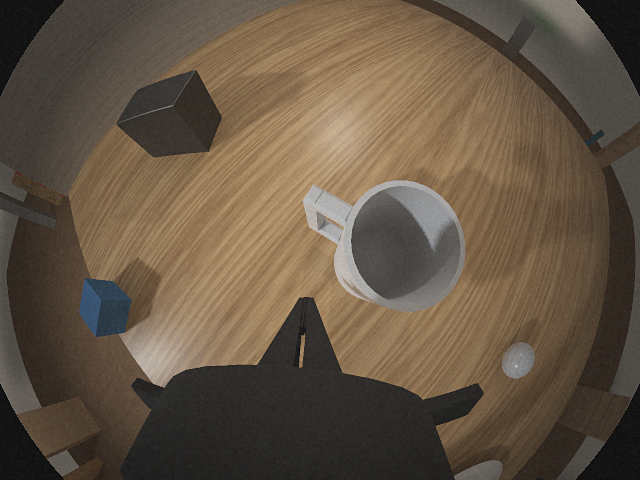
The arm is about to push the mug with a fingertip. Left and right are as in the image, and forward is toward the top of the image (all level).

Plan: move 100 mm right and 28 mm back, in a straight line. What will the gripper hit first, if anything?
Nothing

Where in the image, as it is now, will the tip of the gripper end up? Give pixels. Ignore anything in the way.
[452, 332]

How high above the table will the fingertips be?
61 mm

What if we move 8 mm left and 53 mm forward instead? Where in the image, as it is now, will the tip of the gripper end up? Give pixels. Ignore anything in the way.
[295, 217]

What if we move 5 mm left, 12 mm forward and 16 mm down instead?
[301, 281]
